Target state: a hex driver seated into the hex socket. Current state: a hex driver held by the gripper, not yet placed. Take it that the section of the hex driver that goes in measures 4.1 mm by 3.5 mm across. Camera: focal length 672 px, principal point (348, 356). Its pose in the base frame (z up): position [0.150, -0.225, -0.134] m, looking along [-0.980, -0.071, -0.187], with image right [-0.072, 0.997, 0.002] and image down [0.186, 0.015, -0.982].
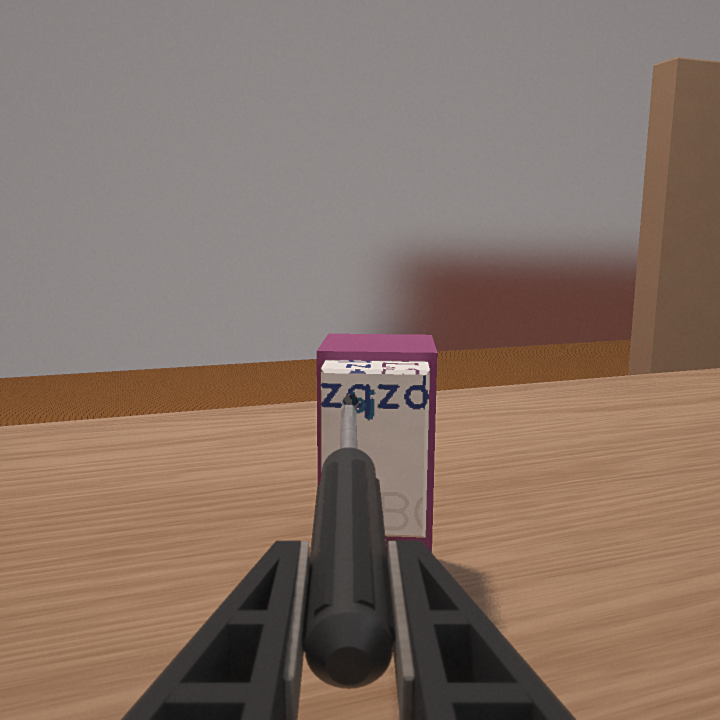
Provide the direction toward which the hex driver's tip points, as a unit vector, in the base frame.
[-1.00, -0.07, 0.05]

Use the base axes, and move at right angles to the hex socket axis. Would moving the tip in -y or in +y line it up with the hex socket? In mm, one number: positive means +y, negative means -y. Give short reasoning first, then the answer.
Move right ≈ -0.2 mm, along [0.00, 0.97, -0.25]
Move away from the camera ≈ -0.5 mm, along [0.00, -0.25, -0.97]
y: -0.2 × 0.97 + -0.5 × -0.25 = -0.1 mm
Answer: -0.1

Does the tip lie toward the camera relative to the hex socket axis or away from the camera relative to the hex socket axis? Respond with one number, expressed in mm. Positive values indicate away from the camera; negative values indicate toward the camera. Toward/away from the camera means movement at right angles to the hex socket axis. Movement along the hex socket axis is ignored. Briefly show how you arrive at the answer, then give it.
Tip at (348, 411), hex socket at (350, 402)
Gap along the axis ≈ 7.0 mm
Pushed straight in, it lands at (350, 404)
Its miss has a component of 1.7 px away from the camera
Scale that way ≈ 3.46 px/mm
Offset = 1.7 / 3.46 = 0.5 mm
Answer: 0.5

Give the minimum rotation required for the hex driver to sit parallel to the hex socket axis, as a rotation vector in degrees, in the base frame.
[0, -3, -4]

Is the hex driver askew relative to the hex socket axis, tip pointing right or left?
Left

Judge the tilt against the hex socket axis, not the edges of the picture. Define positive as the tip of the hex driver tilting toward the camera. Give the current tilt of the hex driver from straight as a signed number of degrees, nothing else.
2

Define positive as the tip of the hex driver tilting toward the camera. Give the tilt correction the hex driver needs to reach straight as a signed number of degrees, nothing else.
-2
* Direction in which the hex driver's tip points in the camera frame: [0.00, -0.24, 0.97]
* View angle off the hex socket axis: 15°
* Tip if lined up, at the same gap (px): (348, 409)
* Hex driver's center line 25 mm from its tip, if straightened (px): (340, 439)
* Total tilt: 5°
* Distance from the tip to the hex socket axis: 0.5 mm
